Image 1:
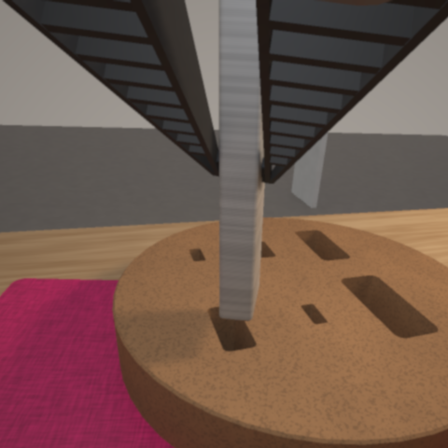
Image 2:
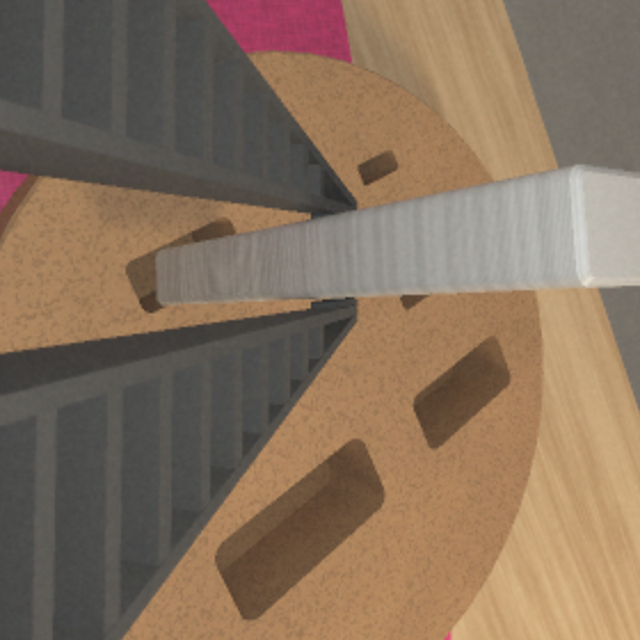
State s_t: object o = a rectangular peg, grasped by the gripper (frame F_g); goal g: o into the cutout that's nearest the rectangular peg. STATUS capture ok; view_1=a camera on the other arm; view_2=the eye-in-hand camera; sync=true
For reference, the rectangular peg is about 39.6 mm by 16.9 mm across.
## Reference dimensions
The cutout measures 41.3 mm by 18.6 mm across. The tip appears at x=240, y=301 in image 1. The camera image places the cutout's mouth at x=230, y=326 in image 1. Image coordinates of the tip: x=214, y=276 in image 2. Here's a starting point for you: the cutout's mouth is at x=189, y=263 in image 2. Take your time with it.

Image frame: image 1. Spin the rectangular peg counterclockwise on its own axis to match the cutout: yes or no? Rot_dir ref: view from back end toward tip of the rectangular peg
Yes
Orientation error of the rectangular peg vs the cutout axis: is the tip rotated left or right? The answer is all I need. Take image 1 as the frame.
Right
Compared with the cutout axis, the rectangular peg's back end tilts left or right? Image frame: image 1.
Left
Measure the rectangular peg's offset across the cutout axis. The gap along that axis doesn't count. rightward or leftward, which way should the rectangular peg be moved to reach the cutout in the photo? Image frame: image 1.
leftward
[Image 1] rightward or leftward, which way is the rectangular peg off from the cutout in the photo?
rightward
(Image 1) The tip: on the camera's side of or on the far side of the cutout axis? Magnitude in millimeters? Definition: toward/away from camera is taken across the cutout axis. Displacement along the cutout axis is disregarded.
Far side, 0.9 mm
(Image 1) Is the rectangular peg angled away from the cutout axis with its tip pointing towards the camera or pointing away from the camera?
Towards
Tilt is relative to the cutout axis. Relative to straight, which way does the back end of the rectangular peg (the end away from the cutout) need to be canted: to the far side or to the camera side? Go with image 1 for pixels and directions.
Camera side
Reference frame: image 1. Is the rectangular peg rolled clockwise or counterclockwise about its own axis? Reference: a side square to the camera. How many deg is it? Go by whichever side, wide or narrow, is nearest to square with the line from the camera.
Clockwise, 7.3°
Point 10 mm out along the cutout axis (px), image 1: x=231, y=311
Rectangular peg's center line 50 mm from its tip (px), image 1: x=243, y=213
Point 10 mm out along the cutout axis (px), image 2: x=201, y=262
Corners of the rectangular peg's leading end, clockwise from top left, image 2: x=158, y=253, x=264, y=254, x=265, y=297, x=158, y=301
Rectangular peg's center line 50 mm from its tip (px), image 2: x=301, y=267
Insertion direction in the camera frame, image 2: [-0.58, 0.07, 0.81]
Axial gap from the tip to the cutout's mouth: 16.7 mm
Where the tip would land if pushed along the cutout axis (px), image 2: x=193, y=277
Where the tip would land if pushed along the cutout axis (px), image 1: x=239, y=325
